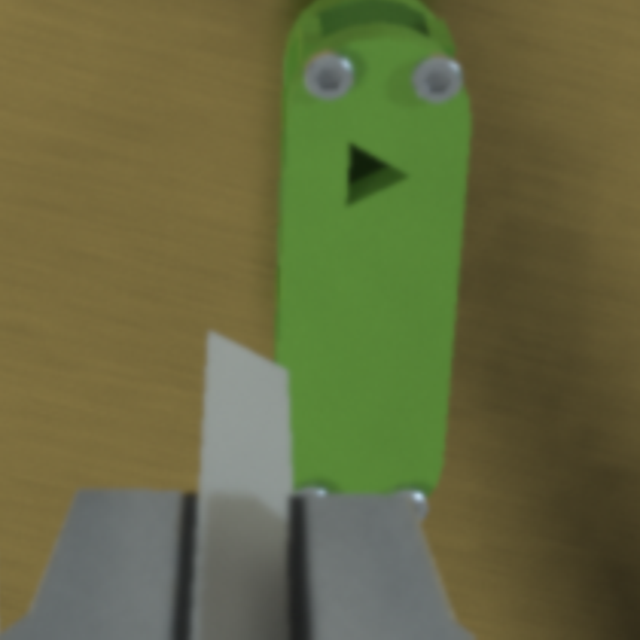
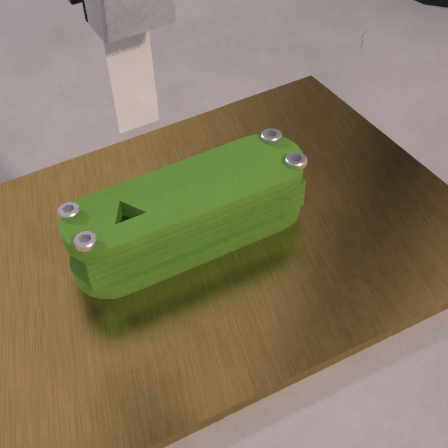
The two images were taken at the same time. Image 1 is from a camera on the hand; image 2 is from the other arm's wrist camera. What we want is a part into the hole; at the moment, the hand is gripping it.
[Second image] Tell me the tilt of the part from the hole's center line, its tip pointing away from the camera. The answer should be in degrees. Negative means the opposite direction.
0

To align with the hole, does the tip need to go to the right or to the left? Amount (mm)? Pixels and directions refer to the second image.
Left, 6 mm

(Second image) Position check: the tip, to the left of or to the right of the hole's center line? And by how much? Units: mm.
Right, 6 mm

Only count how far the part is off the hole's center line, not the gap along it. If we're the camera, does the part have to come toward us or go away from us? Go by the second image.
away from us

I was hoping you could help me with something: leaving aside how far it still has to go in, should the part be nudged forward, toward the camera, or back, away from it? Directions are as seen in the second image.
back
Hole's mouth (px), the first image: (368,175)
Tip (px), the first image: (234,369)
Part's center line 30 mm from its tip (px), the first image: (230,580)
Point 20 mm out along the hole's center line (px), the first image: (382,249)
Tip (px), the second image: (134,120)
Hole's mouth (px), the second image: (126,211)
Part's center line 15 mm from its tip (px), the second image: (125,62)
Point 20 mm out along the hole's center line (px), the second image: (117,160)
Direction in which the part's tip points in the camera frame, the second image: [0.07, 0.68, 0.73]
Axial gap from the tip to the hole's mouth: 45 mm
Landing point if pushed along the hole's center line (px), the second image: (154,249)
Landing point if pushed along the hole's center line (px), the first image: (238,177)

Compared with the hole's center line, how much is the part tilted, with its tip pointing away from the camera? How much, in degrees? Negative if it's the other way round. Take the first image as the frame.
0
